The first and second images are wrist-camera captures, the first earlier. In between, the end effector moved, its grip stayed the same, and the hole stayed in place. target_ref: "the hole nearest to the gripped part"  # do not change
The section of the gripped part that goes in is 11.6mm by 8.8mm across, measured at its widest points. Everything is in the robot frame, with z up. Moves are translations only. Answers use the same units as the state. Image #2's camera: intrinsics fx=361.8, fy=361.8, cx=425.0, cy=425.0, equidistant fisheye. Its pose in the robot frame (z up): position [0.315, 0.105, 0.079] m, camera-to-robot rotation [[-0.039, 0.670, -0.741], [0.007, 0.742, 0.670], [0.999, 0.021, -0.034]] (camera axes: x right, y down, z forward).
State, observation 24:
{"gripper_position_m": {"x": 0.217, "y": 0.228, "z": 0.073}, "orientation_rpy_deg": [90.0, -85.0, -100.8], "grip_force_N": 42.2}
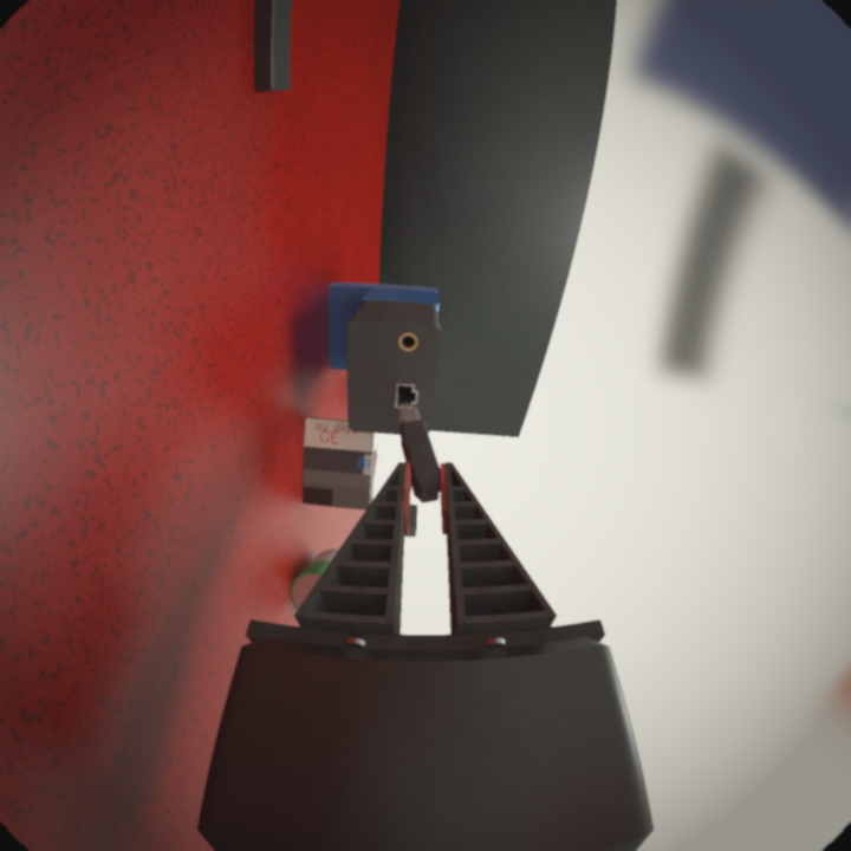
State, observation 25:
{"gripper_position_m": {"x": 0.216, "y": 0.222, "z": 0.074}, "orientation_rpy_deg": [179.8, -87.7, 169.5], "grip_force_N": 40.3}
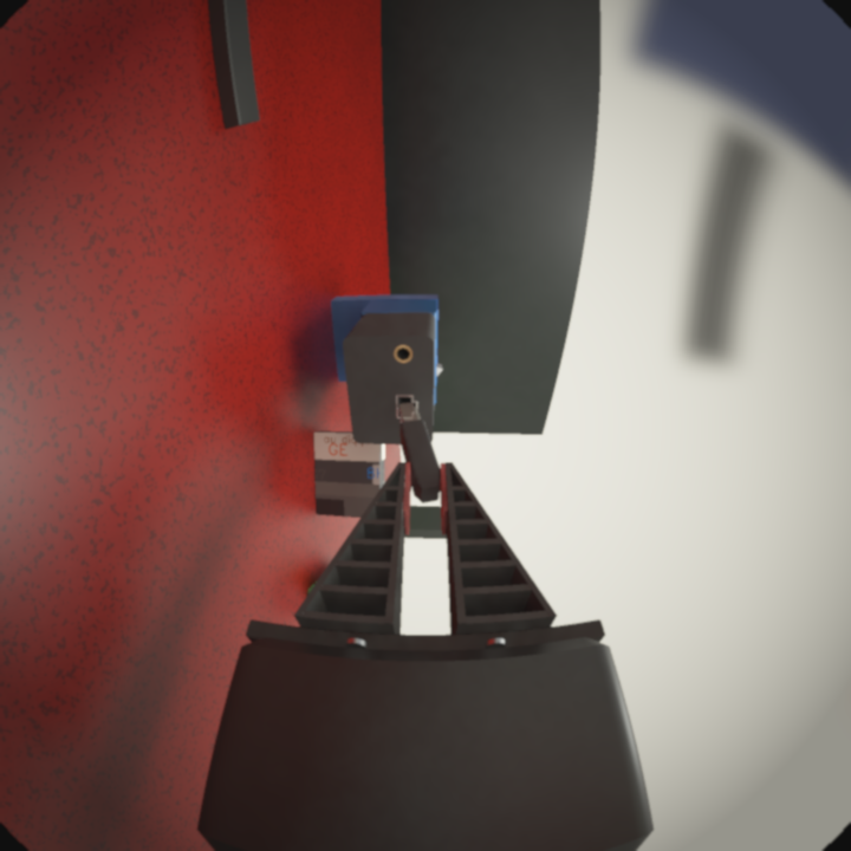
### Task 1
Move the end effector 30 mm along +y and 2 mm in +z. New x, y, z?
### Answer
{"x": 0.216, "y": 0.252, "z": 0.076}
